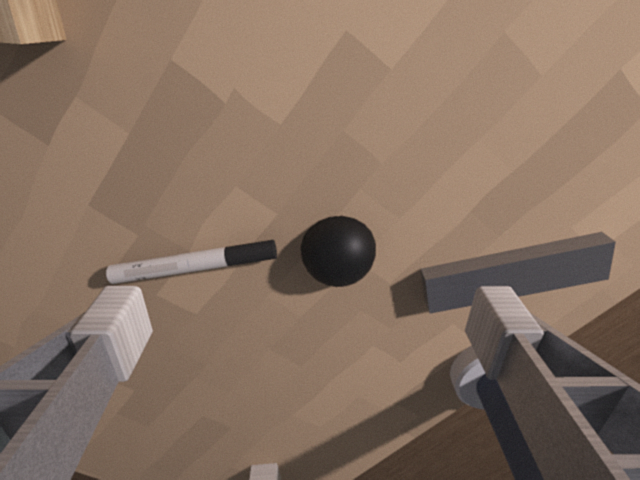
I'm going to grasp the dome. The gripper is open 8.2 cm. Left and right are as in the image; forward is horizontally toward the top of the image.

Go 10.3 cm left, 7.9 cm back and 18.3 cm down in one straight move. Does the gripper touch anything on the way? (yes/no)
no
